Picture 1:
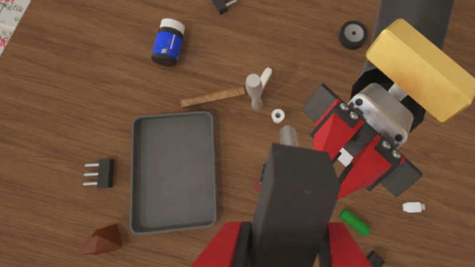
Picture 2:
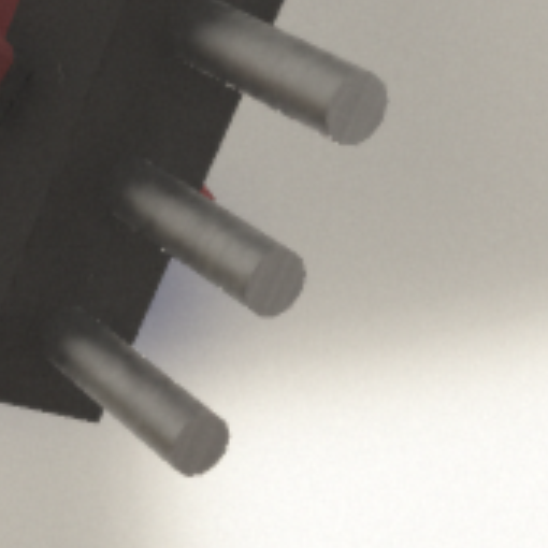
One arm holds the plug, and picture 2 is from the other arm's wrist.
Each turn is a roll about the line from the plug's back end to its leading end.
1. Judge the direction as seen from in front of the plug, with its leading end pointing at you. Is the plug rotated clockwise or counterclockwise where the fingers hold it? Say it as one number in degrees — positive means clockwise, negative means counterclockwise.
-14

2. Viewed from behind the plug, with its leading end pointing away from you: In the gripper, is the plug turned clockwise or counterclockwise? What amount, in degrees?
clockwise, 14 deg

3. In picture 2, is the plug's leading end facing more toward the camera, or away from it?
toward

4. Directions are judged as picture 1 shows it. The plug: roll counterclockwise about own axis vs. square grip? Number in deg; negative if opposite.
-14
